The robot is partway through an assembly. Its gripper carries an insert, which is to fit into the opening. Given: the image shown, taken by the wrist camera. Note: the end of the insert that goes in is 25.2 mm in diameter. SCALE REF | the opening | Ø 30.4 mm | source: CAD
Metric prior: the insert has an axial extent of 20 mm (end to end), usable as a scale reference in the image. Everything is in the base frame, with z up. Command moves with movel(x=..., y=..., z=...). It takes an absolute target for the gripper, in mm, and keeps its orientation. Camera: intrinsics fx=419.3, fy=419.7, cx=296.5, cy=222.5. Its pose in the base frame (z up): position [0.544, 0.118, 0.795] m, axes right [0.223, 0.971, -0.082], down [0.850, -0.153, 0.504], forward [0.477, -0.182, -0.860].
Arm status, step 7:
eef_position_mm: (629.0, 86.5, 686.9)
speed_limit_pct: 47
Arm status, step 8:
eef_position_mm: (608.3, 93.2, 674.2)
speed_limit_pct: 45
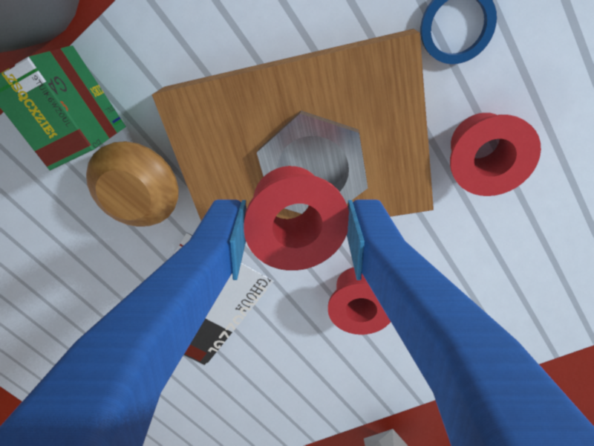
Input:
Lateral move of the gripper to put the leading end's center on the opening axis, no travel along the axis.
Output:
movel(x=612.0, y=99.8, z=674.2)

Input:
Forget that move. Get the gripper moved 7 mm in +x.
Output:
movel(x=615.3, y=93.2, z=674.2)

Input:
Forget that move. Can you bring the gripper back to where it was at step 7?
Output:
movel(x=629.0, y=86.5, z=686.9)
